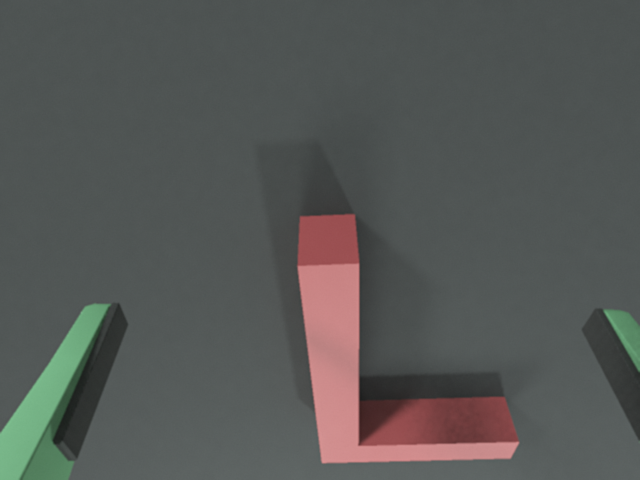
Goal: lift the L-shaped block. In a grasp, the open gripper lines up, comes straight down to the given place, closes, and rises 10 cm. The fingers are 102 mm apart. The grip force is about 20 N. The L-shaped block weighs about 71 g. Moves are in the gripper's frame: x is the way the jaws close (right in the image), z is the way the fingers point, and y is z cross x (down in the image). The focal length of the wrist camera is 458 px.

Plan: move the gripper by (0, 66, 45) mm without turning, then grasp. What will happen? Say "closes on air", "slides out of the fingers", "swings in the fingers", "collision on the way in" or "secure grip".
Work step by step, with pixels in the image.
Open fingertips: (205, 328) and (466, 331)
Their height above the table: 4 mm
Way in: clear.
The fingers overlap it by 18 mm from their tips.
Width at the pads: 17 mm
Once gripped, the pads press on it head-on.
Weight: about 71 g
Center of mass: (372, 389), 38 mm horizontally from the middle of where it's gripped
The pads can hold that.
Answer: secure grip

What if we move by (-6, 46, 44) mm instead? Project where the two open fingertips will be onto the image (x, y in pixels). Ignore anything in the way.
(181, 296) and (465, 299)

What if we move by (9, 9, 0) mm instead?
(176, 339) and (610, 343)
